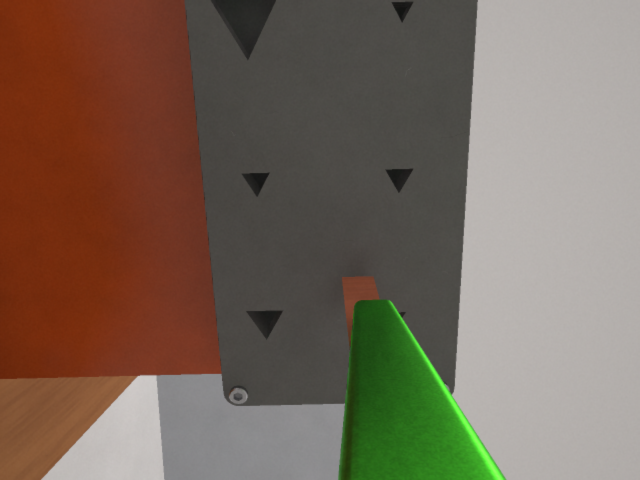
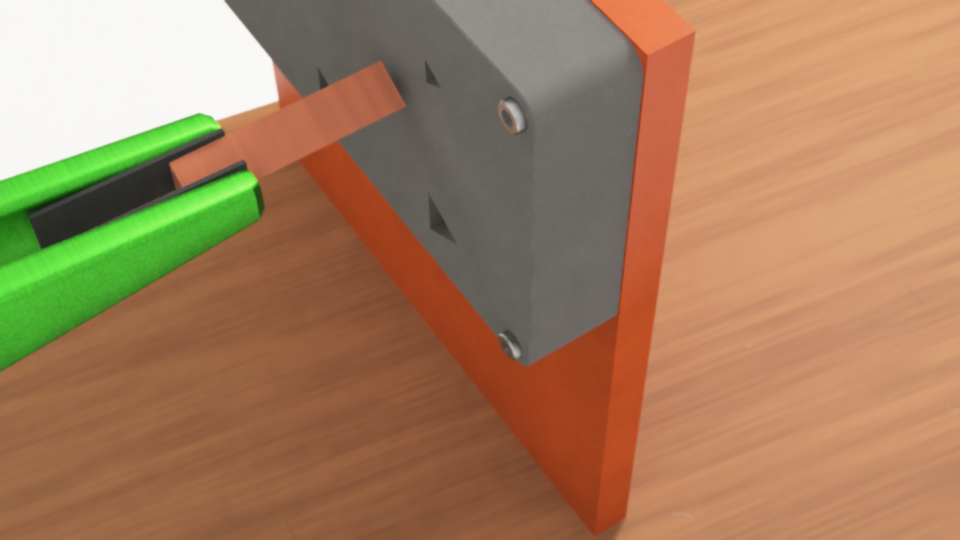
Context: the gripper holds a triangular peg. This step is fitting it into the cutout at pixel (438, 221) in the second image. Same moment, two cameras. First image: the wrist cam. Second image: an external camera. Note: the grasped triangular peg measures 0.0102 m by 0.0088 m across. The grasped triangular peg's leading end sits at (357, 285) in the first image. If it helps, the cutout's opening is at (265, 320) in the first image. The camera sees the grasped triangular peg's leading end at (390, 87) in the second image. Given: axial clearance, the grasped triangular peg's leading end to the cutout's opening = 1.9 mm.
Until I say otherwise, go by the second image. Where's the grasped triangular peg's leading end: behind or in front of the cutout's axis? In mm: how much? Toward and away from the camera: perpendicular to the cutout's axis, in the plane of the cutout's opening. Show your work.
The second image: tip at (390, 87), cutout at (438, 221)
The first image: tip at (357, 285), cutout at (265, 320)
Let g be the gap along the axis, d the offset away from the second image's camera, and s the offset downward in the second image
s ≈ -28.6 mm
In the second image it looks -4.0 mm out along the axis: 0.95 g + 0.31 d + 0.01 s = -4.0
In the first image it looks 26.3 mm across the axis (right is positive): -0.93 d - 0.36 s = 26.3
Solving: g = 1.7 mm, d = -17.2 mm
Answer: In front, 17.2 mm
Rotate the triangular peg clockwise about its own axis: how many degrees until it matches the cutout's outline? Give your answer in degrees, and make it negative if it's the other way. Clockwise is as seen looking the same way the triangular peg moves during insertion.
0
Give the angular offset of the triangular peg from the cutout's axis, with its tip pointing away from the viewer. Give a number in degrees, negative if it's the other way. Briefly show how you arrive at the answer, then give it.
If it were straight, the triangular peg would be seen about 71° from end-on
It's seen about 71° from end-on
Its rear end leans 71 - 71 = 0°
Answer: 0
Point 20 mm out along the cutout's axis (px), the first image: (258, 351)
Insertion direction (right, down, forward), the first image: [0.00, -0.30, 0.95]
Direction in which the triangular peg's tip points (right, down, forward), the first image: [0.00, -0.30, 0.95]
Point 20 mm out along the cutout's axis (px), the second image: (356, 265)
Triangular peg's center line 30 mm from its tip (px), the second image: (256, 153)
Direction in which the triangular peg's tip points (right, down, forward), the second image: [0.83, -0.45, 0.32]
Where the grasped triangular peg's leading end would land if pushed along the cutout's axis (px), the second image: (398, 83)
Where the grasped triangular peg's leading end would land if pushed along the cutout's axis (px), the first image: (357, 282)
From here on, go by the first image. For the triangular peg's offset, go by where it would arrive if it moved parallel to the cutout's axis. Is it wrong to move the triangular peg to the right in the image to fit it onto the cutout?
Yes
